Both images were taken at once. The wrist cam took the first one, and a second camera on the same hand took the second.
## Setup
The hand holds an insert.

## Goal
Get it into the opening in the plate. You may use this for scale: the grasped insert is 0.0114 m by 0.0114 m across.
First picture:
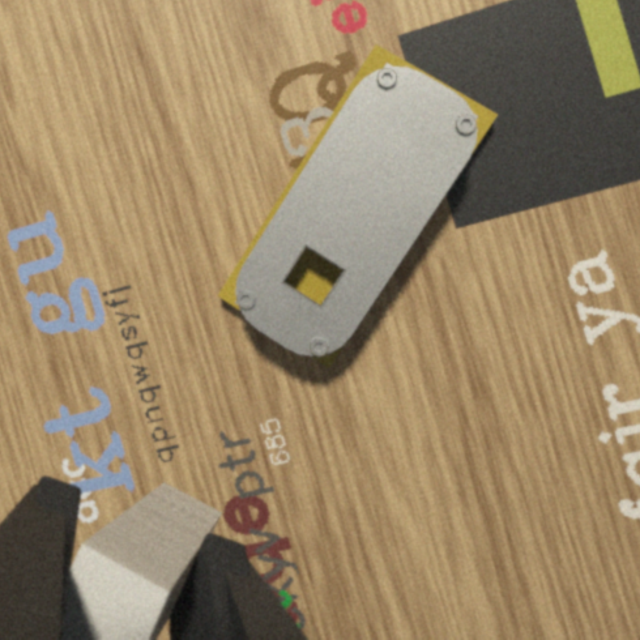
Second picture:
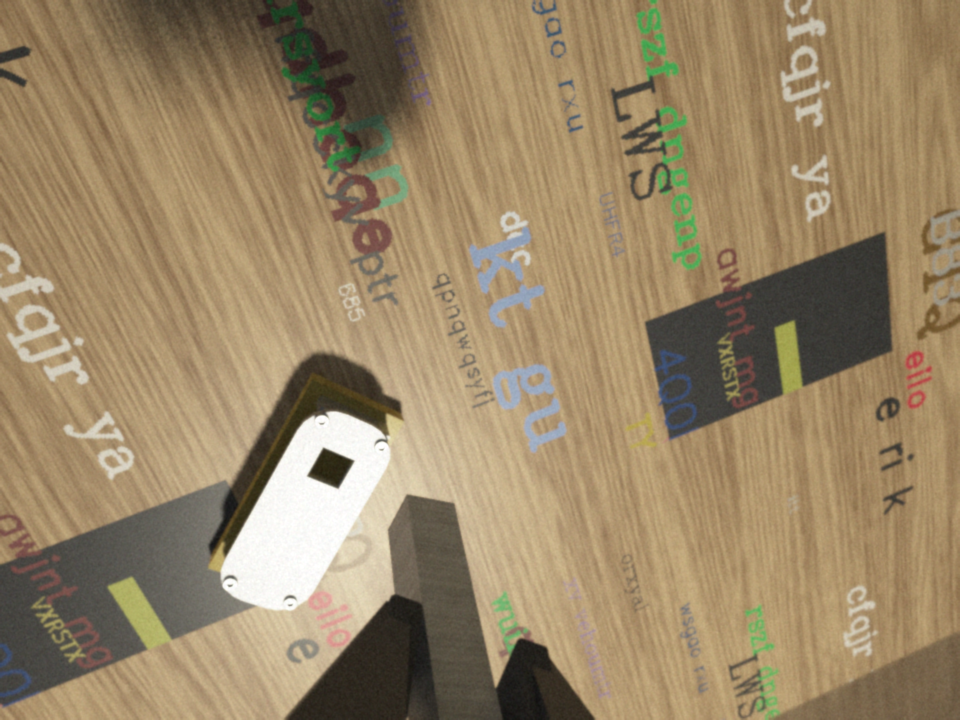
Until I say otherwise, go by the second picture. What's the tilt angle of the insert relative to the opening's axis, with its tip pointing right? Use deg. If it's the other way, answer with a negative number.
3
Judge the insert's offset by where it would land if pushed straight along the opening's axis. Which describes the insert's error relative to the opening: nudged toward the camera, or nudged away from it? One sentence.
It's nudged toward the camera.
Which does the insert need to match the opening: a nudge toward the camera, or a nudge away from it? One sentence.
It needs a nudge away from the camera.
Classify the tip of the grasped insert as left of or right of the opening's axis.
Right
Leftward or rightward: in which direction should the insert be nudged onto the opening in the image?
Leftward
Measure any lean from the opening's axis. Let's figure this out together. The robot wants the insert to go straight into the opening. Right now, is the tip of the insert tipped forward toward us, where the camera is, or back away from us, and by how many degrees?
Forward toward us, 16 degrees.
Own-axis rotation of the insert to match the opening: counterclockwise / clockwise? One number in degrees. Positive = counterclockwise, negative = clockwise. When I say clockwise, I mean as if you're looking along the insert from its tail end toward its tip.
-9
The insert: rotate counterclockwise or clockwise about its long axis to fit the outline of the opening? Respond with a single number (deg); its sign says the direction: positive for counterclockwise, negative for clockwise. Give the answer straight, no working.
-9
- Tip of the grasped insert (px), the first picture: (179, 527)
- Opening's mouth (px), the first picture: (313, 277)
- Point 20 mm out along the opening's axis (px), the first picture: (310, 291)
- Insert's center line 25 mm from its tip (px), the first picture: (153, 557)
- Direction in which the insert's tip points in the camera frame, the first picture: [0.18, 0.22, 0.96]
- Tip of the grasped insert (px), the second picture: (420, 516)
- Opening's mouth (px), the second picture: (330, 468)
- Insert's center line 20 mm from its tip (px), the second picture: (433, 591)
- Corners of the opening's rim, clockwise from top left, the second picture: (323, 448), (354, 461), (338, 488), (307, 476)
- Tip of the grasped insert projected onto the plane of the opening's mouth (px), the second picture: (383, 383)
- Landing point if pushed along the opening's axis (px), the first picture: (238, 383)
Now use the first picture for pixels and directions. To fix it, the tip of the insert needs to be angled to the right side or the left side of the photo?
It needs to be angled to the right side.
